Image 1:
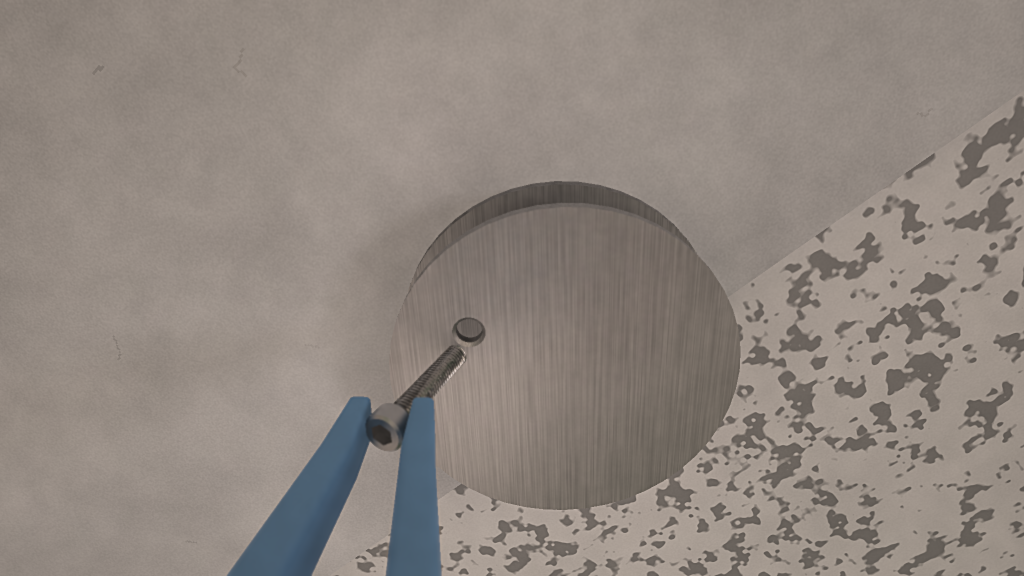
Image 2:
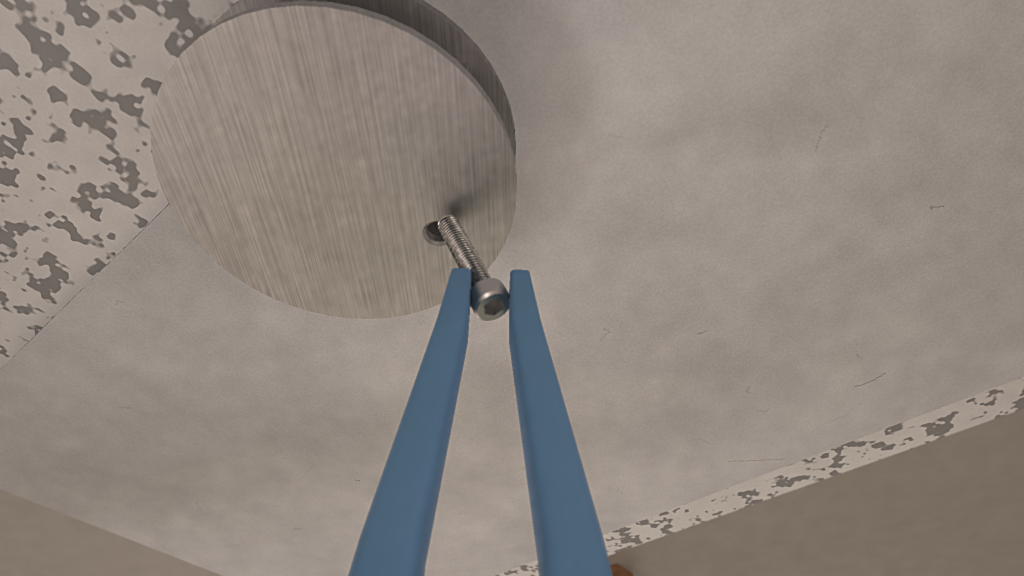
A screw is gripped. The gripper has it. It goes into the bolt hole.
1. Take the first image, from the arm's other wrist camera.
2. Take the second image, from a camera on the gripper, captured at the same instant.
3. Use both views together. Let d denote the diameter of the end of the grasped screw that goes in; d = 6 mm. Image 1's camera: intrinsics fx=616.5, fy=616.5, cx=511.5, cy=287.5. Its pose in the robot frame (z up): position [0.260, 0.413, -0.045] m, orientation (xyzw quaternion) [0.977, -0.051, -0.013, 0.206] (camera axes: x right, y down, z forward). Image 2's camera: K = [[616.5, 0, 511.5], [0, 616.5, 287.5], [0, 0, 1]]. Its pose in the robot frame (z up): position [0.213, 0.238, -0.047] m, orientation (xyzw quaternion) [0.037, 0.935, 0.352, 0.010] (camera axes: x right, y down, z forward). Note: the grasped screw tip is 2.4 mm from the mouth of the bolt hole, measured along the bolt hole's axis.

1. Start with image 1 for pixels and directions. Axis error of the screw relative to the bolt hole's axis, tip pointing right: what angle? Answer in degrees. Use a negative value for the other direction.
21
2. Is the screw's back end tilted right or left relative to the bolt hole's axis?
left
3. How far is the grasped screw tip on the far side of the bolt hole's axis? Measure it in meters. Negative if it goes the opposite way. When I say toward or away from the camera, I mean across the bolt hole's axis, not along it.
0.0057
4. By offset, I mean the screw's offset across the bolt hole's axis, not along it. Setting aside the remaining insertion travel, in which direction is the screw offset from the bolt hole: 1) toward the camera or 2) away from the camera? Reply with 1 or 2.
2
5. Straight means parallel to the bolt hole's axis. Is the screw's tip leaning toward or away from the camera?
It's leaning toward the camera.
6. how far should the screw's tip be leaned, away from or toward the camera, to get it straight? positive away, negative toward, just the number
+4°
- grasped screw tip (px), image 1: (456, 354)
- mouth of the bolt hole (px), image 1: (468, 332)
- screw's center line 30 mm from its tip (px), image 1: (396, 419)
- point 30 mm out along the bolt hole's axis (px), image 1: (459, 397)
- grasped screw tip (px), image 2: (447, 223)
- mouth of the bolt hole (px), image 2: (438, 233)
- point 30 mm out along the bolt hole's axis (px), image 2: (427, 306)
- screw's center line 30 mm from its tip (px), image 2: (485, 291)
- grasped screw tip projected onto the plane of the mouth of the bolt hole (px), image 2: (448, 218)
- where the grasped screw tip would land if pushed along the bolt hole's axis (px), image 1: (457, 350)
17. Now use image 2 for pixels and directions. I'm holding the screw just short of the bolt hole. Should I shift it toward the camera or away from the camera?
I should shift it away from the camera.
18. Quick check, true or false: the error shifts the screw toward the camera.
True
